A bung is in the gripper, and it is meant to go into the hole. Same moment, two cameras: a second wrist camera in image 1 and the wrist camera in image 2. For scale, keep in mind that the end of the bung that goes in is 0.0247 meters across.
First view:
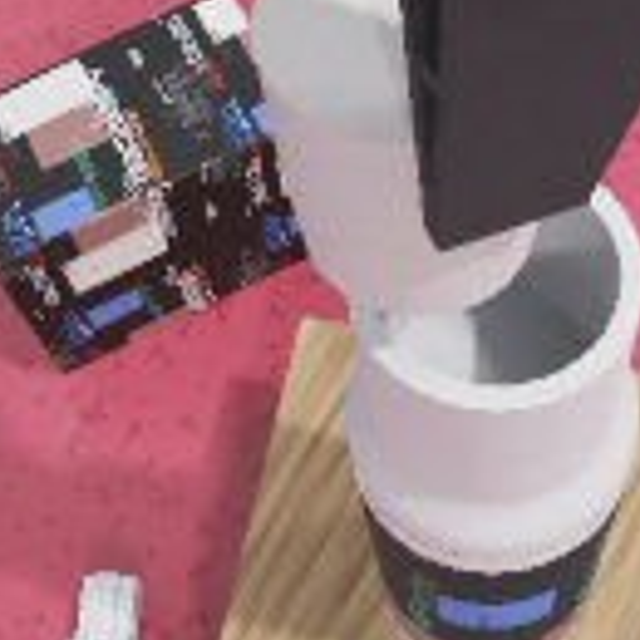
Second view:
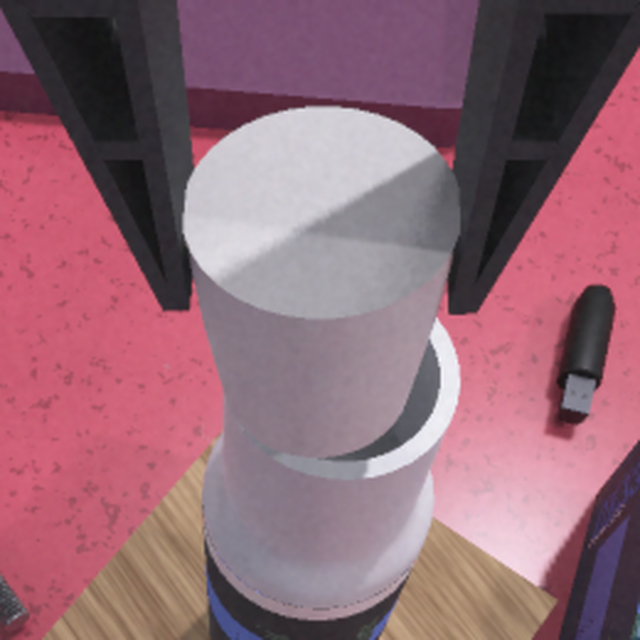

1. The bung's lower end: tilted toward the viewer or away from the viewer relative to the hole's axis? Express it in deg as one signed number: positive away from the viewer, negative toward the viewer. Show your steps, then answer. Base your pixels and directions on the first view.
Lower end at [418, 219]
10 mm back along its center line: [418, 152]
If it were straight, that would be at [412, 160]
The difference has a component of 8.4 px away from the viewer
At about 9.32 px/mm, that's 8.4 / 9.32 = 0.9 mm
Its back end leans asin(0.9 / 10) = 5° that way, so its lower end points toward the viewer
Answer: -5
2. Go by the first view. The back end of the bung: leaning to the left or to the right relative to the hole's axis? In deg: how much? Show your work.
Lower end at [418, 219]
10 mm back along its center line: [418, 152]
If it were straight, that would be at [412, 160]
The difference has a component of 5.5 px to the right
At about 11.38 px/mm, that's 5.5 / 11.38 = 0.5 mm
Its back end leans asin(0.5 / 10) = 3° that way, so its lower end points to the left
Answer: right, 3 degrees
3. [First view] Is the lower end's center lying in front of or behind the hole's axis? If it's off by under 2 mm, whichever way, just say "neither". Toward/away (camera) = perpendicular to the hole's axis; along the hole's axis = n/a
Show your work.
The first view: lower end at [418, 219], hole at [495, 270]
The second view: lower end at [316, 378], hole at [341, 372]
Let g be the gap along the axis, d the offset away from the first view's camera, and s the offset to the right in the first view
s ≈ -7.3 mm
In the first view it looks 4.7 mm out along the axis: 0.49 g + 0.87 d + 0.05 s = 4.7
In the second view it looks -2.7 mm across the axis (right is positive): -0.97 d + 0.24 s = -2.7
Solving: g = 8.6 mm, d = 1.0 mm
Answer: neither
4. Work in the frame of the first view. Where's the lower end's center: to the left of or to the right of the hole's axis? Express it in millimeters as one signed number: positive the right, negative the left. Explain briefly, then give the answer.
Lower end at [418, 219], hole at [495, 270]
Gap along the axis ≈ 8.7 mm
Pushed straight in, it lands at [421, 264]
Its miss has a component of 73.2 px to the left
Scale that way ≈ 9.98 px/mm
Offset = 73.2 / 9.98 = 7.3 mm
Answer: -7.3
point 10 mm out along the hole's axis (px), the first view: [496, 218]
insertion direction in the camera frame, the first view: [0.10, 0.33, 0.94]
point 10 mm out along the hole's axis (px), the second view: [349, 326]
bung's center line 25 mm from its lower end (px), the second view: [320, 219]
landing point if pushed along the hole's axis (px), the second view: [310, 415]
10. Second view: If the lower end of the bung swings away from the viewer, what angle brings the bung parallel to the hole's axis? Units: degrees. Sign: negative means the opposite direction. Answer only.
4
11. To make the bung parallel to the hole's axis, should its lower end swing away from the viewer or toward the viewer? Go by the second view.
away
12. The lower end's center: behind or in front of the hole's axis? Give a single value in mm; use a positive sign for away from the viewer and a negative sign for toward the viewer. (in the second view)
-6.8
